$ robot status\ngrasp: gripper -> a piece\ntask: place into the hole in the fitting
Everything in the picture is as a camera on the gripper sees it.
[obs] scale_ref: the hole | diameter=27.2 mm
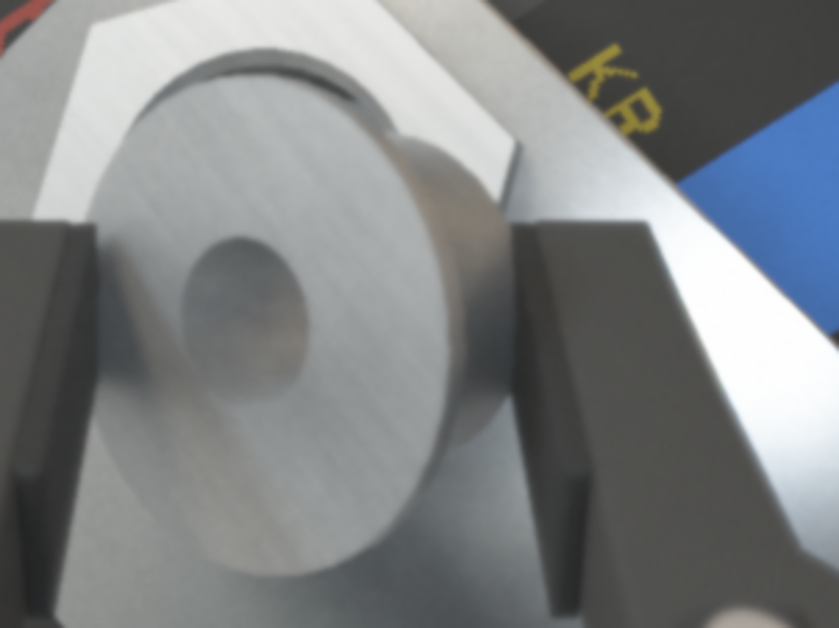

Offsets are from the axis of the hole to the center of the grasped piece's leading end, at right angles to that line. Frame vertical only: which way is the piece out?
Toward the bottom
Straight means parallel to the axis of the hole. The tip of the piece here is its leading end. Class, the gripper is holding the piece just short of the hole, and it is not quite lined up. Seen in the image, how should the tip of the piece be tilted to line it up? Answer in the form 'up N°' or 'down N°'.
down 6.6°
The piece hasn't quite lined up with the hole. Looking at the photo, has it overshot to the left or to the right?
It has overshot to the right.
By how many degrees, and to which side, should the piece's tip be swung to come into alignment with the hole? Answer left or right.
23.9 degrees, left
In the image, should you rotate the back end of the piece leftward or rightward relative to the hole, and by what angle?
Rightward, 23.9°
